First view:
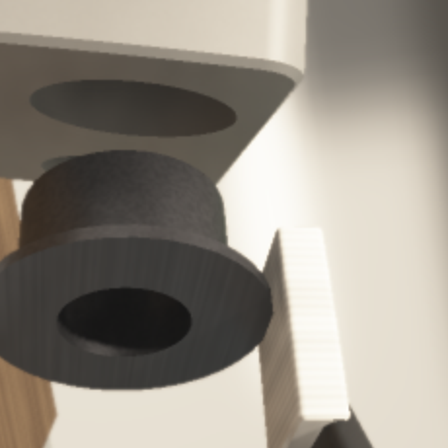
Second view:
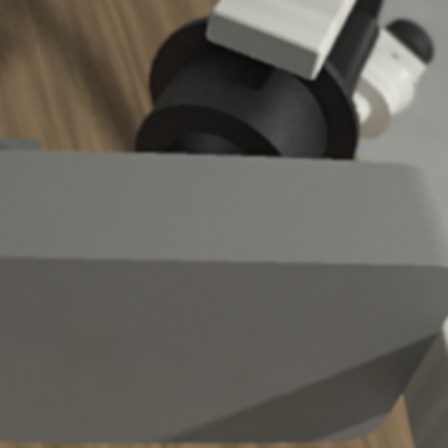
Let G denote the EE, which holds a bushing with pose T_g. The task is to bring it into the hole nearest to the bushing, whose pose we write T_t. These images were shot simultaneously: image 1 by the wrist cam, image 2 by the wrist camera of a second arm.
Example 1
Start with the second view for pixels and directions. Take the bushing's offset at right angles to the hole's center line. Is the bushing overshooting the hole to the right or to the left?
left

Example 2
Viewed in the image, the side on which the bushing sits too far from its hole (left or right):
Left

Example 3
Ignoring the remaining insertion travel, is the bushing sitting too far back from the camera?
No.

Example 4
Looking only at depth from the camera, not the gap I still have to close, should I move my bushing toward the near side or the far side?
Toward the far side.

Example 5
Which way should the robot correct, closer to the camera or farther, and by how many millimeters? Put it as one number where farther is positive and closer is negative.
+0.8 mm

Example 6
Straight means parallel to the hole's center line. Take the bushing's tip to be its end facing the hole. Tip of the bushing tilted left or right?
Left

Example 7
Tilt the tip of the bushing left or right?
Right

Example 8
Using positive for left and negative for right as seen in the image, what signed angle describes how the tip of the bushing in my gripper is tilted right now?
29°
